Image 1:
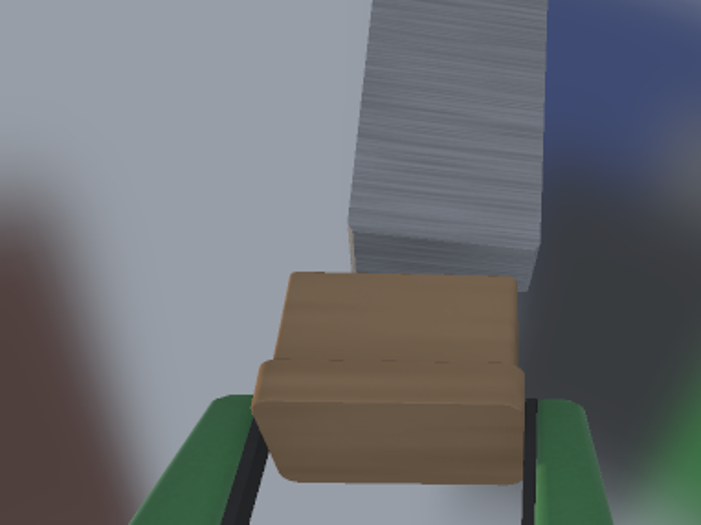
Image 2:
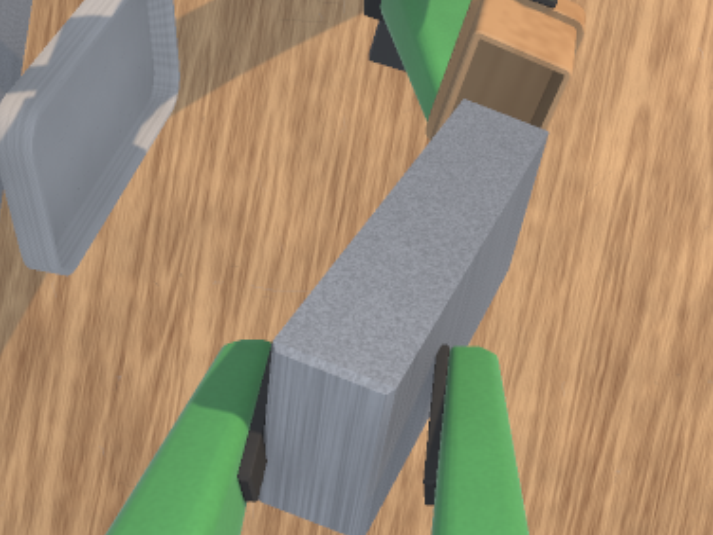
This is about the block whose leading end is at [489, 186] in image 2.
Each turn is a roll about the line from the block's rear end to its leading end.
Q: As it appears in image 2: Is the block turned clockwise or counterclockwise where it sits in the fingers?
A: clockwise
